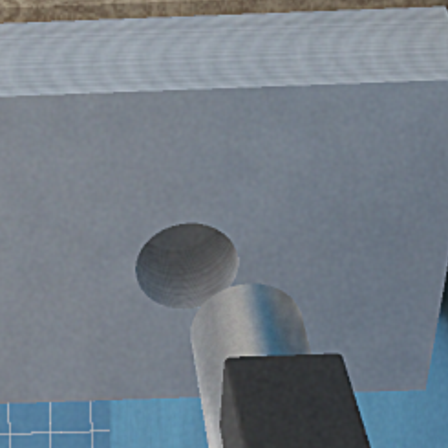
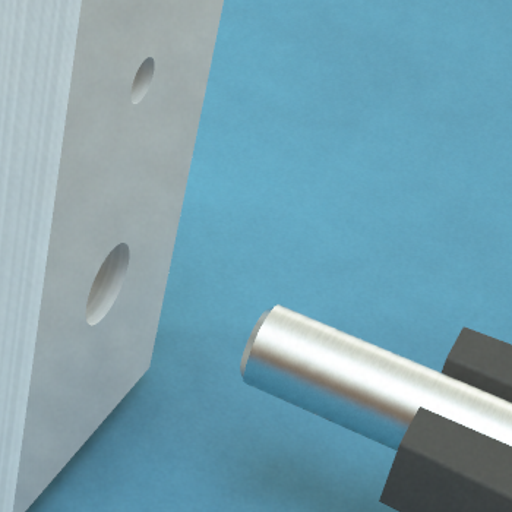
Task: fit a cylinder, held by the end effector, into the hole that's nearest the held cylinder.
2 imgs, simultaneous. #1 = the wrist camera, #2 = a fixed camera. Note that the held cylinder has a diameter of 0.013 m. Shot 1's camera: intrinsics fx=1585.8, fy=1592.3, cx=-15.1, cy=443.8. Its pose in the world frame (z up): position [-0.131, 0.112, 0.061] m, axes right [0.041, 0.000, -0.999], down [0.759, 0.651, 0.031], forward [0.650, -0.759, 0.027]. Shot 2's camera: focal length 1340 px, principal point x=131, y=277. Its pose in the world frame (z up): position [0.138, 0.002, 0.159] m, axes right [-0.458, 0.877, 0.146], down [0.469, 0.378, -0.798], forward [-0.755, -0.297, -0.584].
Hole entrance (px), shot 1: x=186, y=266
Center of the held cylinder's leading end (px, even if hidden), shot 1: x=245, y=323
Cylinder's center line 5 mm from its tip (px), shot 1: x=250, y=349
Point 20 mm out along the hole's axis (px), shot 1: x=202, y=360
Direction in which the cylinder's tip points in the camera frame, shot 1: [0.00, -0.65, 0.76]
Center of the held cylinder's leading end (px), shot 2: x=255, y=341
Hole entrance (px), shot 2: x=108, y=284
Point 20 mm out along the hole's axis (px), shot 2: x=227, y=336
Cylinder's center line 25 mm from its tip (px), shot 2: x=410, y=408
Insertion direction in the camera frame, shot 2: [-0.88, -0.38, 0.30]
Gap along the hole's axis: 22 mm
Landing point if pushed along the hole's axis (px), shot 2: x=125, y=284
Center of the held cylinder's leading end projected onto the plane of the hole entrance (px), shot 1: x=223, y=219

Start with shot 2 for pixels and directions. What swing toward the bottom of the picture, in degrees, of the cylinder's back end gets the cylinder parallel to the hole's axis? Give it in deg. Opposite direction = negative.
0

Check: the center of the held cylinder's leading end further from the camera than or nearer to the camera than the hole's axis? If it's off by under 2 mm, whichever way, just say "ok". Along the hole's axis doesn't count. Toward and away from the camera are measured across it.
Further

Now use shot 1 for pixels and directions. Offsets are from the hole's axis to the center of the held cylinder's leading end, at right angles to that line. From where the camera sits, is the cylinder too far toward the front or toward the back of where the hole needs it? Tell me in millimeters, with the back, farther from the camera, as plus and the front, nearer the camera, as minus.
-6 mm

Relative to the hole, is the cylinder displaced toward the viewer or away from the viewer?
Toward the viewer
